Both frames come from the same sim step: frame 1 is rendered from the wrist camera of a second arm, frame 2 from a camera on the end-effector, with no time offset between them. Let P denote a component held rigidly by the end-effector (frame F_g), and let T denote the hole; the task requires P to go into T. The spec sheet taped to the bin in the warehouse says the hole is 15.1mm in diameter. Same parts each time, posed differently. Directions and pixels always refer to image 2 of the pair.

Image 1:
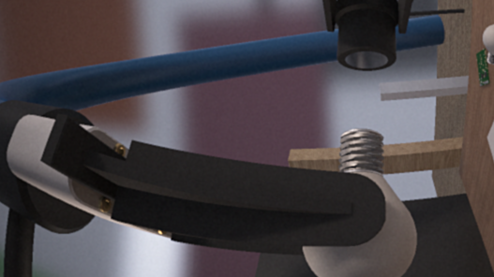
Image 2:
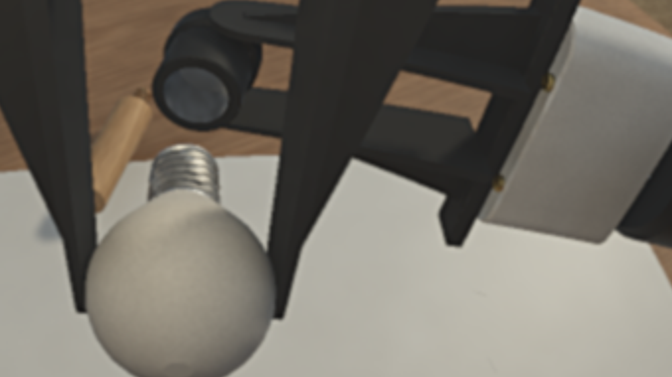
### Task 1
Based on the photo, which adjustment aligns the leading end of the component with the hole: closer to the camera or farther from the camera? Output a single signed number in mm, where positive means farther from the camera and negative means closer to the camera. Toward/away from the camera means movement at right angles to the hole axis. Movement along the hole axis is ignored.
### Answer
2.1
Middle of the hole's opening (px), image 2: (195, 95)

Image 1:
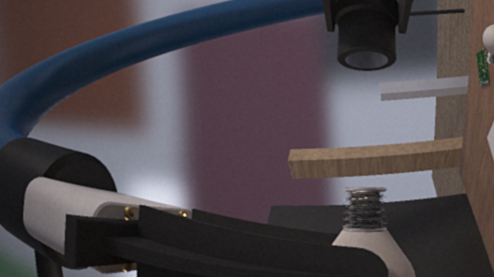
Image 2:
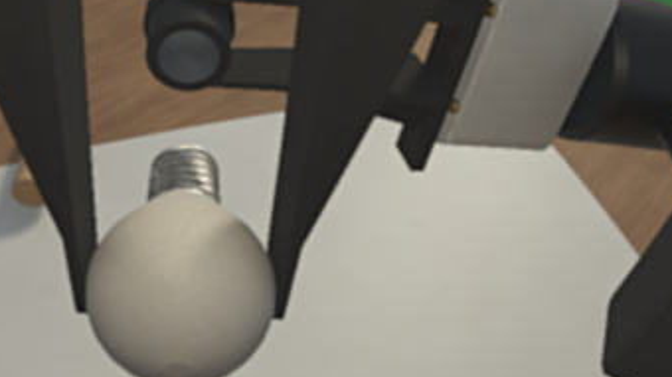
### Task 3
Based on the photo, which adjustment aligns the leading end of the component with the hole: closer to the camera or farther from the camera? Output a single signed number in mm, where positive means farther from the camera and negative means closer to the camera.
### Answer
0.0
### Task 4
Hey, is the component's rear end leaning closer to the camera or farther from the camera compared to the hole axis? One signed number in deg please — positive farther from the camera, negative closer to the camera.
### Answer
0
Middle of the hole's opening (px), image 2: (188, 57)

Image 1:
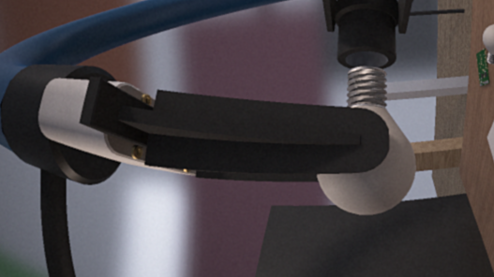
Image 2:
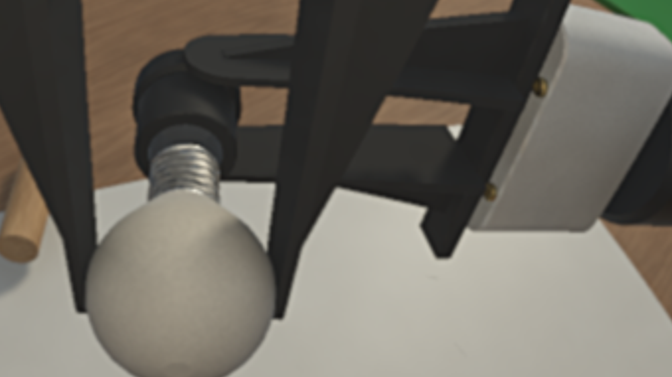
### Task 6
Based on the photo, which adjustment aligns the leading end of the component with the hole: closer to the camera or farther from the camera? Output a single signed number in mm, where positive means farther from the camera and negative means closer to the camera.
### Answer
-0.2
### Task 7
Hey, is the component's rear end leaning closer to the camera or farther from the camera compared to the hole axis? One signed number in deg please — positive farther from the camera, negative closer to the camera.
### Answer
0
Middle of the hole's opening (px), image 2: (185, 154)

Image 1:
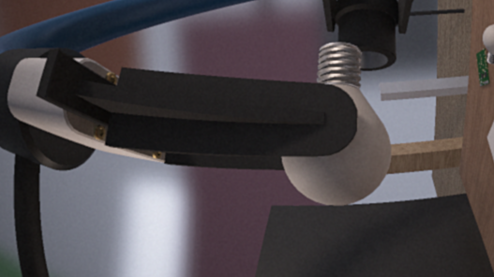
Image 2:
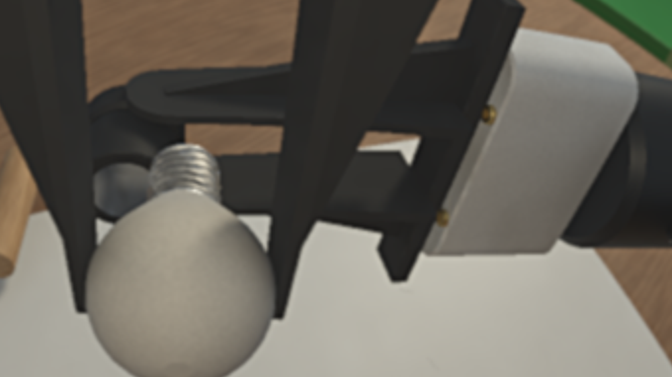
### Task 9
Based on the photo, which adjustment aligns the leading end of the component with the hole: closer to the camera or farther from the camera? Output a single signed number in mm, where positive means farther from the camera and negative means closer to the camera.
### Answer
8.5
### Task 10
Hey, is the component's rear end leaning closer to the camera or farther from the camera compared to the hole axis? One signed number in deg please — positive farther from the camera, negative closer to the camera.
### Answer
0
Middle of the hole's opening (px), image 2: (125, 191)

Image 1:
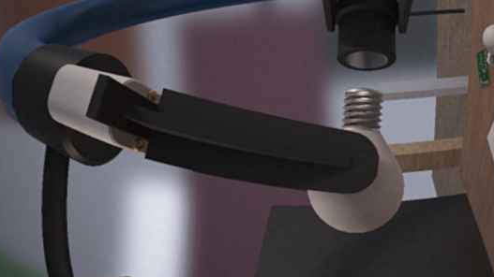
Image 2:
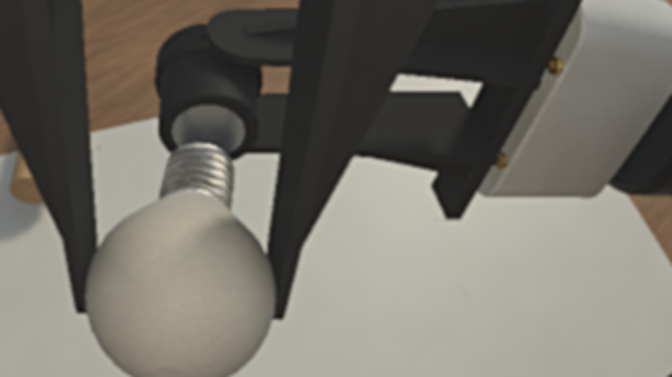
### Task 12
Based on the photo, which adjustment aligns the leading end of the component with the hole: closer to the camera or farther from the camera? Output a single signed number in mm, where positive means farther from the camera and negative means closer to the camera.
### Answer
0.9
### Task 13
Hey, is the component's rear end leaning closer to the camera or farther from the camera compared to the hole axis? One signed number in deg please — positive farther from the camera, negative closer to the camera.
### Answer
-5
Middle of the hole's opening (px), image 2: (208, 132)
